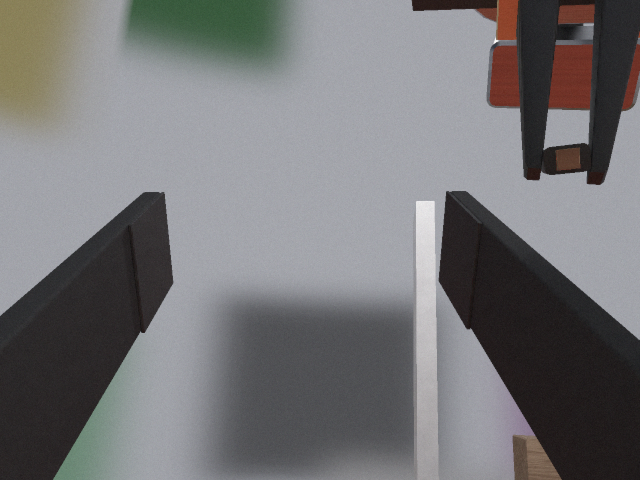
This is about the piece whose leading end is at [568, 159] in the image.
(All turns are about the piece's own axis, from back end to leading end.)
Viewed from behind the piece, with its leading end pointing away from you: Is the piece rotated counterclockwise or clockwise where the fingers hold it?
Clockwise

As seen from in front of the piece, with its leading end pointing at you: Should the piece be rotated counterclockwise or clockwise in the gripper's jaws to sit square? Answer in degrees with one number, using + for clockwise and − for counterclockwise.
11

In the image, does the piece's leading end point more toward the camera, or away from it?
Toward

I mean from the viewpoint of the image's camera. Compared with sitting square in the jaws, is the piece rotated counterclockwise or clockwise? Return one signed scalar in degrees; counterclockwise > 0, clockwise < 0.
11

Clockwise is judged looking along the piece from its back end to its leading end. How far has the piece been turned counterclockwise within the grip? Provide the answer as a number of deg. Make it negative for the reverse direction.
-11
